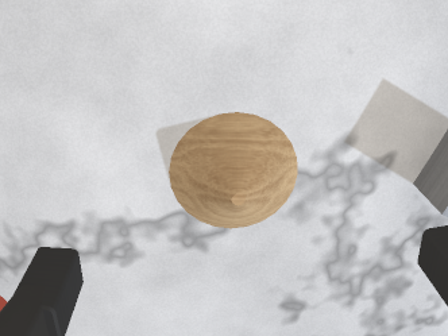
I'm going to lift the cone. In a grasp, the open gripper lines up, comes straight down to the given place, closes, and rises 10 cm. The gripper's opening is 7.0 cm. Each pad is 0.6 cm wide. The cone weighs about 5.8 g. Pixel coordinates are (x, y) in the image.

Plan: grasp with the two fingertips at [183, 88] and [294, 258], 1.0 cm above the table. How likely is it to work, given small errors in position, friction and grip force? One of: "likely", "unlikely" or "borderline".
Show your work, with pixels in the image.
Way in: clear.
The fingers overlap it by 0.9 cm from their tips.
They meet a corner or a slope.
That's too steep for friction to hold.
Answer: unlikely
